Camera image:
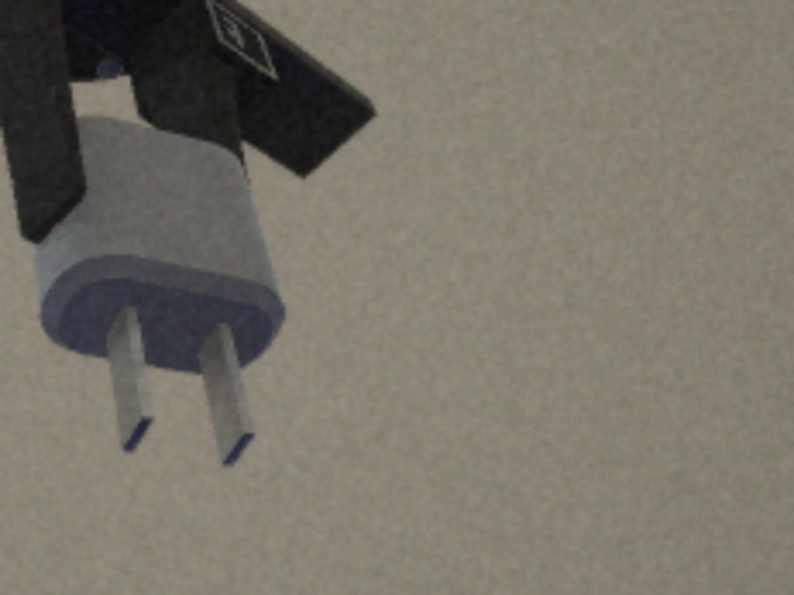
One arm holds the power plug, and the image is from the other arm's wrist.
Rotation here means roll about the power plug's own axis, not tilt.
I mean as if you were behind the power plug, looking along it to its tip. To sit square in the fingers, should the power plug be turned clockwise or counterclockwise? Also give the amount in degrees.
18.7 degrees counterclockwise
